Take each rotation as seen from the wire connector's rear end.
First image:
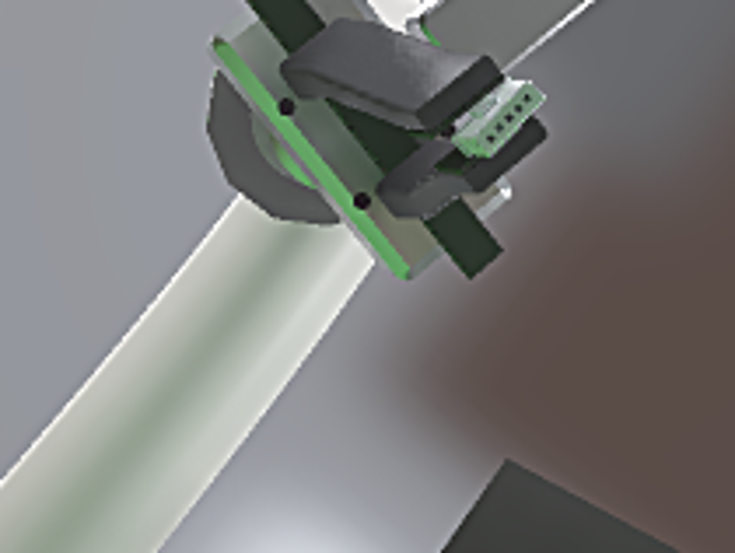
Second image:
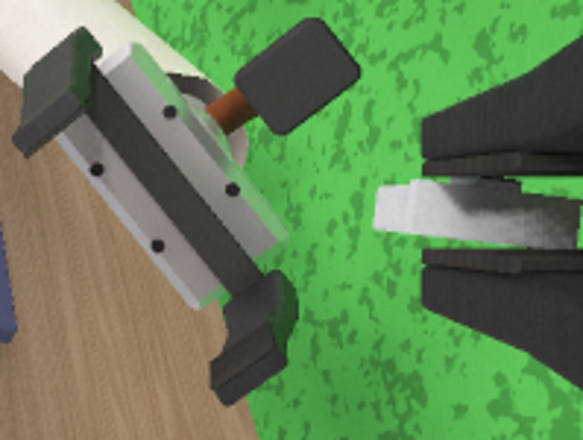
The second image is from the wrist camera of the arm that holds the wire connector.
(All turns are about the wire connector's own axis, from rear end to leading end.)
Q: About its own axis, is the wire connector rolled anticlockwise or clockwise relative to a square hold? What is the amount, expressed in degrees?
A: clockwise, 7 deg
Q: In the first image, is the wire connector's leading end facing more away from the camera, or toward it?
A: toward
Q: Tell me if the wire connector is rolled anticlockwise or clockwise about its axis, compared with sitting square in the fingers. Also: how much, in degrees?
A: clockwise, 7 deg
